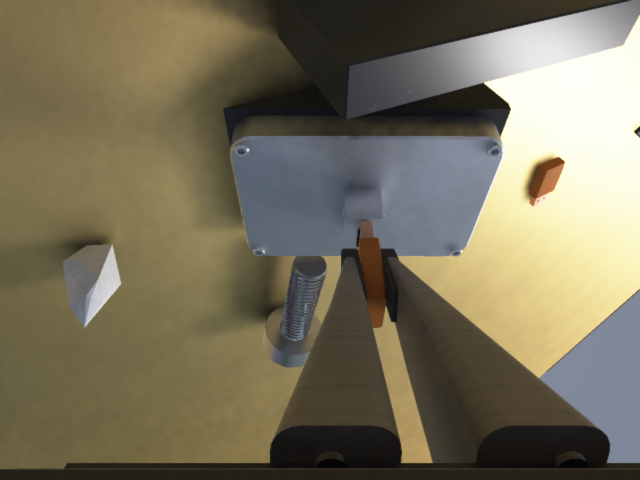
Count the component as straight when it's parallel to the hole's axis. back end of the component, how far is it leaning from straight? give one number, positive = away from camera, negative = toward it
-7°
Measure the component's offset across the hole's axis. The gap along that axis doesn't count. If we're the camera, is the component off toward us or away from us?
toward us
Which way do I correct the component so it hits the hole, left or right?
left
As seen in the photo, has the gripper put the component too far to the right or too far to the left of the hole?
It has put it too far to the right.
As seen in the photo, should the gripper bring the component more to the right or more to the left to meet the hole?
It should bring it more to the left.
